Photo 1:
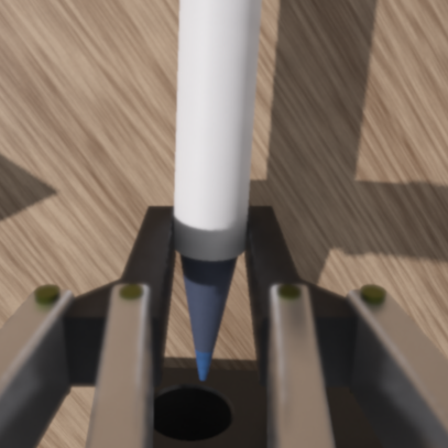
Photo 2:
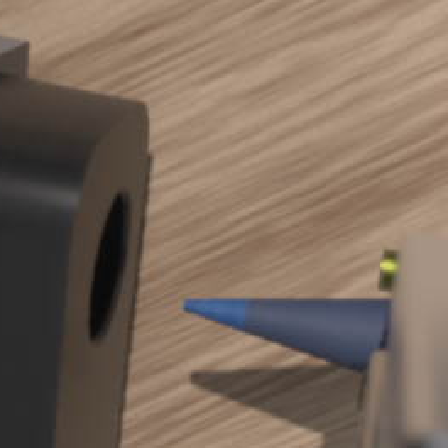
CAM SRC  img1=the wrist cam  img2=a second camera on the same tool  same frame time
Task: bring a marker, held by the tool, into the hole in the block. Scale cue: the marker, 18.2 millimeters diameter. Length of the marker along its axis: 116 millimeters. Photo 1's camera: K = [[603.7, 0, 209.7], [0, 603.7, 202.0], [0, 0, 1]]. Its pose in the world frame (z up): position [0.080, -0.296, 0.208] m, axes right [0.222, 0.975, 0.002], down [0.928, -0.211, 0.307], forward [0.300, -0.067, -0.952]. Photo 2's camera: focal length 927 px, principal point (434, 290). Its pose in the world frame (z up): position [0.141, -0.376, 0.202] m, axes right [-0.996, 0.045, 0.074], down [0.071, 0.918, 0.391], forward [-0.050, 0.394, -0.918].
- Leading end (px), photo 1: (203, 378)
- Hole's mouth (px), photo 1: (189, 410)
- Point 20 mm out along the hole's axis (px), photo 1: (192, 348)
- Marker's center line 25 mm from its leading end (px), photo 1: (206, 295)
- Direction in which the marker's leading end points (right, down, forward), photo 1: [-0.04, 0.95, 0.31]
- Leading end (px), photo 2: (183, 304)
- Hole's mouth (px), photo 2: (111, 267)
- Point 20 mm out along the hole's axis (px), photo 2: (240, 289)
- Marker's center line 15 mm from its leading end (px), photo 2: (279, 320)
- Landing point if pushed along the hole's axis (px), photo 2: (105, 291)
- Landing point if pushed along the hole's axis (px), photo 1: (201, 415)
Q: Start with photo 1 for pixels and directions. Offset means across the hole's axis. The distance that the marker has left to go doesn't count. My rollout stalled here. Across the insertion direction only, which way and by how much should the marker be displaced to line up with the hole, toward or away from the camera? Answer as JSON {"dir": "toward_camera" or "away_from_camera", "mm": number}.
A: {"dir": "away_from_camera", "mm": 2.0}
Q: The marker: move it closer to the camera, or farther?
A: Farther
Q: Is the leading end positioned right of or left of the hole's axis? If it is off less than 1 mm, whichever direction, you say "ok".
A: Right
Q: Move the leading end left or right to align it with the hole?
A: Left
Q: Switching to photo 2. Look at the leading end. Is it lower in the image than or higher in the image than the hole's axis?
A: Lower
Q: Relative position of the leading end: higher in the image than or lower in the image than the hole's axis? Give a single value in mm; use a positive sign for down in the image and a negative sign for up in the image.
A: 3.8
